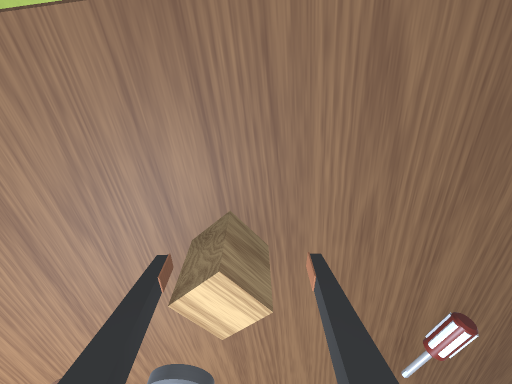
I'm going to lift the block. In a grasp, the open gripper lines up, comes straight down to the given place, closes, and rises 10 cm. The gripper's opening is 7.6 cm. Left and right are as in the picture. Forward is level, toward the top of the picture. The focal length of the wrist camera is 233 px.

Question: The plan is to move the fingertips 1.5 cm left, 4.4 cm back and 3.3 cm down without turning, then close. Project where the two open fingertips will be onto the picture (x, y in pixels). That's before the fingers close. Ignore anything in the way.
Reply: (175, 271) and (272, 270)

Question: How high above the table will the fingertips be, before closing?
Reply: 3.3 cm

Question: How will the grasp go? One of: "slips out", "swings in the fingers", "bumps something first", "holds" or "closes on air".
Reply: holds
